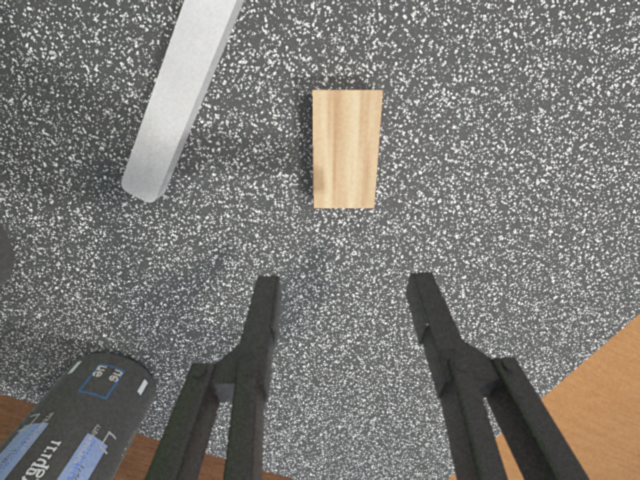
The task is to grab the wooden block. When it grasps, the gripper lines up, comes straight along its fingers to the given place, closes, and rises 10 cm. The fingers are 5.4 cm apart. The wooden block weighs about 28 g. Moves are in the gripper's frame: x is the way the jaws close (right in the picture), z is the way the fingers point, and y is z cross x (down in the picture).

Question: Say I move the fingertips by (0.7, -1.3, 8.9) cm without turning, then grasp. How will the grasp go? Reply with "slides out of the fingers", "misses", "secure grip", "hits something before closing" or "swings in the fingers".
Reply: secure grip
